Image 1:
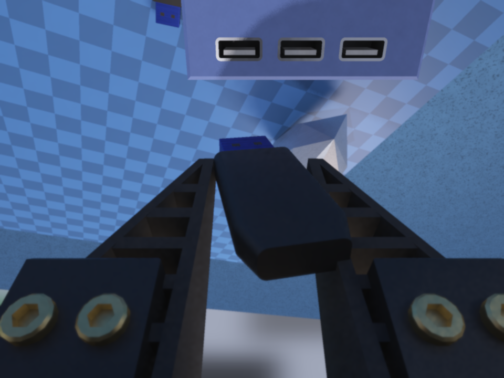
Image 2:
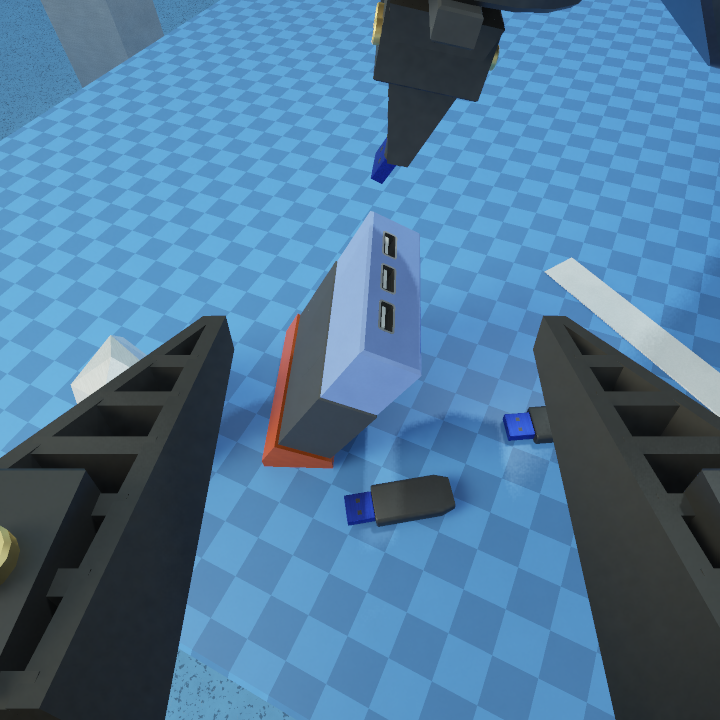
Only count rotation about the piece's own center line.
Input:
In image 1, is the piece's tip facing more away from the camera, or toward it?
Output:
Away
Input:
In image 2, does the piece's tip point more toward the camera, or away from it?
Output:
Away
